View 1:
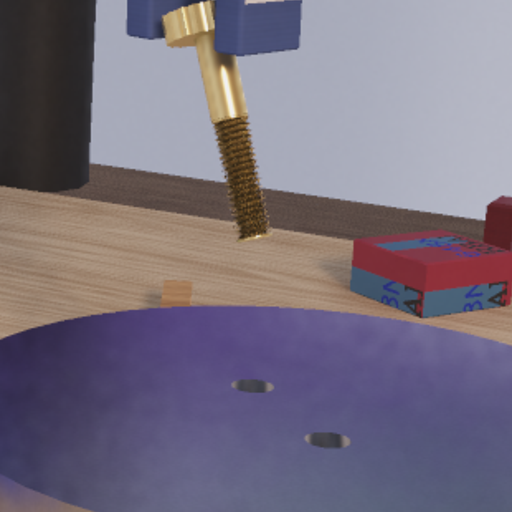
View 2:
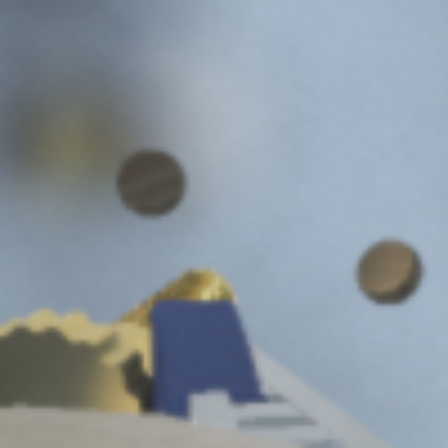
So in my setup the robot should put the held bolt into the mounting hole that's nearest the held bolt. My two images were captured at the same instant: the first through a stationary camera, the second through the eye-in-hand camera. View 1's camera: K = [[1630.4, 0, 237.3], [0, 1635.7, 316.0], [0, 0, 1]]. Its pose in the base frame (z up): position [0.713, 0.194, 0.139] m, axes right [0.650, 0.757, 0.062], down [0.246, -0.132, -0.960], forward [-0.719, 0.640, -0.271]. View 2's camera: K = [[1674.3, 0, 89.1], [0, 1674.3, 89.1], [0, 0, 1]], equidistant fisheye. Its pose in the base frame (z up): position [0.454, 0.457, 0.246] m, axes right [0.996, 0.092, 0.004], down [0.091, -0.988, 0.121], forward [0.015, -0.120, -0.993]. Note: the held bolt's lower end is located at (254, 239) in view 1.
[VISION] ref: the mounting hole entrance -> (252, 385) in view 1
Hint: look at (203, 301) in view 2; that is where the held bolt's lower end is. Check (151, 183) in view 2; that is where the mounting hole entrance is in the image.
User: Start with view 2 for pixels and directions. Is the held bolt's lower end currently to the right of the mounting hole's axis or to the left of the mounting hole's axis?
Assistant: Right
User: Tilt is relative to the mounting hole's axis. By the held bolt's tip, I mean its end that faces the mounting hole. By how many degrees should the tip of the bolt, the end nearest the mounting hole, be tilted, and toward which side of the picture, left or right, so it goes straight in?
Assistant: 21° to the left
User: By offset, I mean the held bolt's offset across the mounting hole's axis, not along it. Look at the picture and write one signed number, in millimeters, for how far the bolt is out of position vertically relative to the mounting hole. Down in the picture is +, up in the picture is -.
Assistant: +7.4 mm
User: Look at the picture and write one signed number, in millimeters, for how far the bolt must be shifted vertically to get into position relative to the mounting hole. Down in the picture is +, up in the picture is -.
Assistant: -7.4 mm
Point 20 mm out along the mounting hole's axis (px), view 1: (258, 296)
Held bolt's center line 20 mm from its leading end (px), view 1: (234, 143)
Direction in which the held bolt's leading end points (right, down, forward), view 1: [0.20, 0.98, 0.02]
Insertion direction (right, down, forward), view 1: [-0.06, 0.96, 0.27]
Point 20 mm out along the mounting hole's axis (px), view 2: (158, 213)
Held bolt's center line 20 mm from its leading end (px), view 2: (145, 347)
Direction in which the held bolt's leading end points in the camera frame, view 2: [0.36, -0.12, 0.93]
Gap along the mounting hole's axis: 34.2 mm
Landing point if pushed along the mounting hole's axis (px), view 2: (185, 238)
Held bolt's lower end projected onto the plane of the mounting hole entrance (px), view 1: (244, 398)
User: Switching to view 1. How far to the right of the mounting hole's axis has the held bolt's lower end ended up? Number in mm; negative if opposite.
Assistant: -1.6
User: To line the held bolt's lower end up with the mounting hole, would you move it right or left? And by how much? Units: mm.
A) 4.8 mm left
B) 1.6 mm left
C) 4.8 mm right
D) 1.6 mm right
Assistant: D
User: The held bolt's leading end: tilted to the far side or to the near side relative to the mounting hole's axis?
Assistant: Near side
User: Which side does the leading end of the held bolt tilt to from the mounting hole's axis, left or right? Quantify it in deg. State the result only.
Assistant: 16° right
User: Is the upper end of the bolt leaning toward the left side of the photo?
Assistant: Yes
